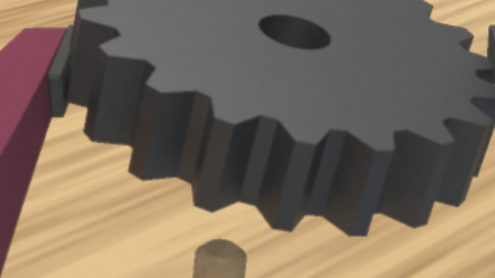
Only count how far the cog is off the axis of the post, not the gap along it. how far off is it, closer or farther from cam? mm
farther, 0.7 mm
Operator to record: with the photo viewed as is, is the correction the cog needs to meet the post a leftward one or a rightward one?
Leftward
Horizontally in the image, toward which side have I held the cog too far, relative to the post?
The right.
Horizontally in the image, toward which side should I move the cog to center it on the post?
The left.
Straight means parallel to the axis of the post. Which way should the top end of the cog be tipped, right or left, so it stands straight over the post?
It should be tipped left.
